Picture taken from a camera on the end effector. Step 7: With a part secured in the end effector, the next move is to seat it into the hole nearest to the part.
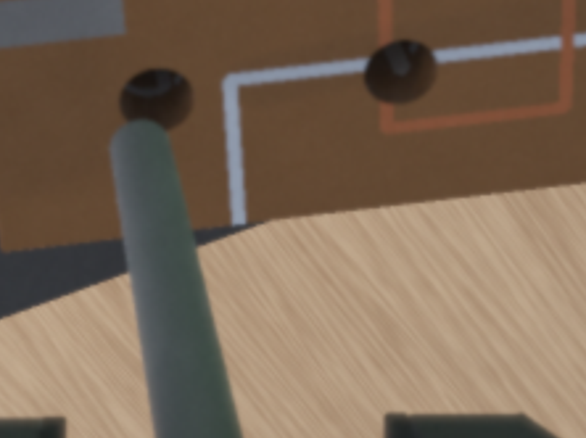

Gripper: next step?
Swing the part's tail end 8 degrees away from the camera, pivoting on its tip. Move the part 0.2 cm right. Then guide it straight in.
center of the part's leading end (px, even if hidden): [140, 146]
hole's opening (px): [156, 100]
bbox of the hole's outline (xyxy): [119, 67, 194, 132]
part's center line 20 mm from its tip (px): [163, 265]
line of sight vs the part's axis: 27 degrees
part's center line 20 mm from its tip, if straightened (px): [163, 298]
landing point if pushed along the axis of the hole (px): [132, 100]
